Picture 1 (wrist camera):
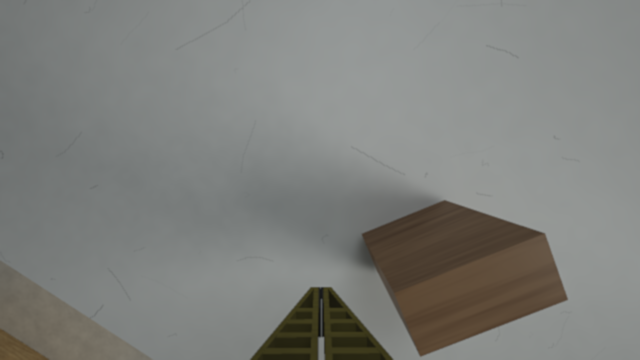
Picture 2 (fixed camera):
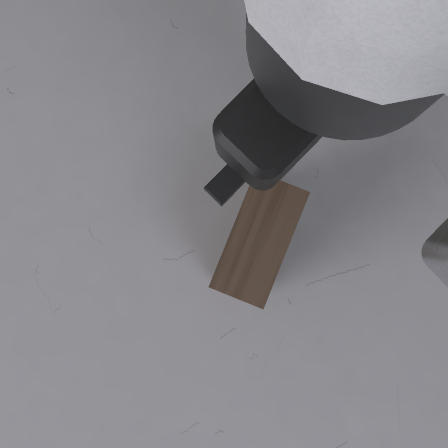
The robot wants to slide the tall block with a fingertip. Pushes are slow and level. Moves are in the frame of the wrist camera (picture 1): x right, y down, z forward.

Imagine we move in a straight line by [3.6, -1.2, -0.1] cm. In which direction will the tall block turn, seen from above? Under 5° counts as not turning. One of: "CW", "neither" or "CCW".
neither

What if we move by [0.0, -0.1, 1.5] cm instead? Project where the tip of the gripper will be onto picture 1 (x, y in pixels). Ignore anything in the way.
[320, 285]

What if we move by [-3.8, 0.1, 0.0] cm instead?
[240, 303]

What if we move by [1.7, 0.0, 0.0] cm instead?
[357, 300]
